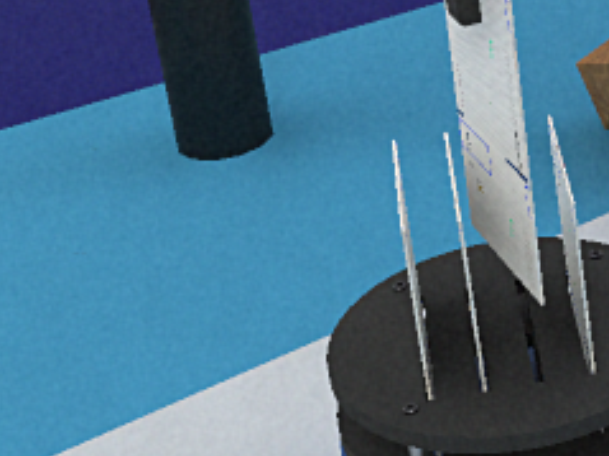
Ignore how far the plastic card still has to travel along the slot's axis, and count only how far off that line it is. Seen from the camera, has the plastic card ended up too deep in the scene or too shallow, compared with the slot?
Too shallow
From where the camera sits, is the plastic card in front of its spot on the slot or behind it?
in front
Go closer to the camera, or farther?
Farther.
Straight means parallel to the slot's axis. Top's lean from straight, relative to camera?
2° away from the camera.
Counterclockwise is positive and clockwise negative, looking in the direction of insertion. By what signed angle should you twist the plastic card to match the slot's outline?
-15°
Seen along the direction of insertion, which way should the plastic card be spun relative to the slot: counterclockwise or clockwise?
It should be spun clockwise.
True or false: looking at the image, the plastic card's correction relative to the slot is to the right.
True
